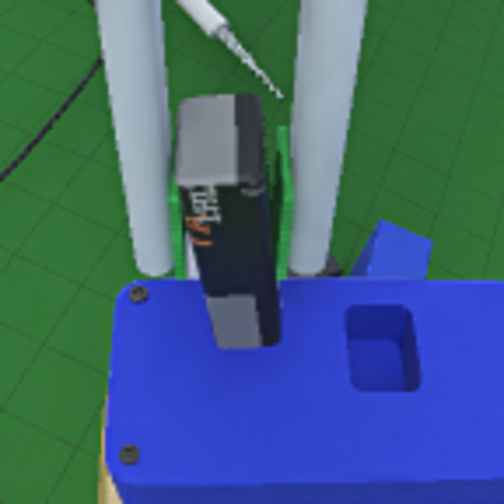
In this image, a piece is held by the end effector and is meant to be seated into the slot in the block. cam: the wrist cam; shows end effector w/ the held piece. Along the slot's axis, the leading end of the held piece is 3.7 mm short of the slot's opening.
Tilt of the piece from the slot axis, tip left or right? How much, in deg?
Right, 6°
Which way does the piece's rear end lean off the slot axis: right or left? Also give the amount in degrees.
Left, 6°
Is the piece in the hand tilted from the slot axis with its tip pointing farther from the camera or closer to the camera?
Farther
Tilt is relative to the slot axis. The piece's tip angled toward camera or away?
away
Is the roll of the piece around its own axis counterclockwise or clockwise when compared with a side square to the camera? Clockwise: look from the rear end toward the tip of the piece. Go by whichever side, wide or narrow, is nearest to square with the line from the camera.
Clockwise
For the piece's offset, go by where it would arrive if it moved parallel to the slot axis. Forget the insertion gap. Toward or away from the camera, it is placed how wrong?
Too far away from the camera
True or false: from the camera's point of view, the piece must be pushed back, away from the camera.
False
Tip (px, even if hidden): [248, 308]
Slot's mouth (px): [382, 347]
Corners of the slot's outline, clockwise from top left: [342, 304], [411, 304], [423, 392], [351, 392]
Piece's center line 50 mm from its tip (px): [220, 143]
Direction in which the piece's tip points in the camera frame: [0.11, 0.45, 0.88]
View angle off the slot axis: 32°
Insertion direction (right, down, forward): [0.00, 0.46, 0.89]
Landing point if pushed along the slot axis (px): [247, 317]
